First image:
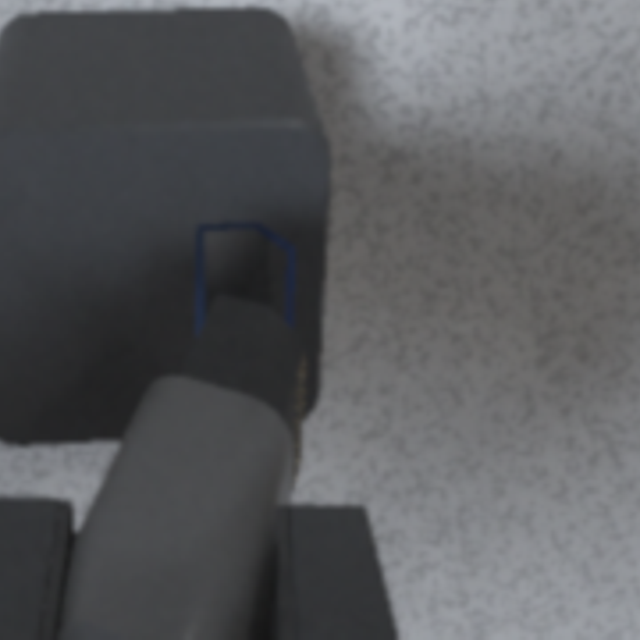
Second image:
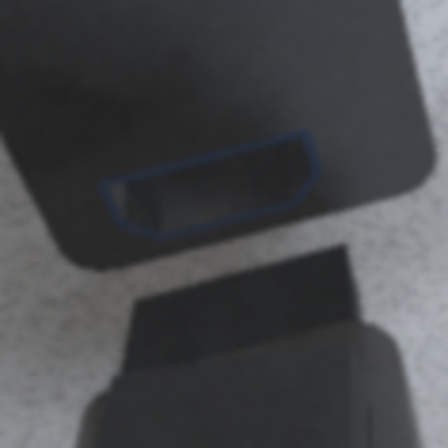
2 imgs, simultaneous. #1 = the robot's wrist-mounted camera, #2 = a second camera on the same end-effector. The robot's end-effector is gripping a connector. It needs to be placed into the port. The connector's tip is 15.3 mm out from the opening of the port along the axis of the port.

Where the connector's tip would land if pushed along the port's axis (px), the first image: x=243, y=286
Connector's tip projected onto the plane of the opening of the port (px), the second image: x=242, y=181
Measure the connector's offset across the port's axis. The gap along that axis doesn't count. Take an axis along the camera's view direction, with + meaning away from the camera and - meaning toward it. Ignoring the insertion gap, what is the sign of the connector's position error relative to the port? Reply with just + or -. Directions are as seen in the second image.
-
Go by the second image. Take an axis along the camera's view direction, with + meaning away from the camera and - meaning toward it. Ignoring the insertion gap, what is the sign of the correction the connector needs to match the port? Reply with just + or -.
+
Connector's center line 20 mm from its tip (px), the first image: x=197, y=566
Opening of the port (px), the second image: x=216, y=189
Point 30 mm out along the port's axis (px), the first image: x=281, y=549
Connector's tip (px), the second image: x=252, y=313
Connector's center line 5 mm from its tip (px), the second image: x=251, y=348
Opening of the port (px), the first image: x=244, y=307
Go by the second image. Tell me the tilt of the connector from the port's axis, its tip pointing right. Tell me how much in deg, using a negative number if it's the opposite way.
4
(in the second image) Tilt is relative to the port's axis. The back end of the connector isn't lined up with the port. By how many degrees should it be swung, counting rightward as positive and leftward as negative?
+4°
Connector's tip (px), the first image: x=259, y=390
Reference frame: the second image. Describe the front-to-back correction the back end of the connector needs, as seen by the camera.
Leaning away from the camera
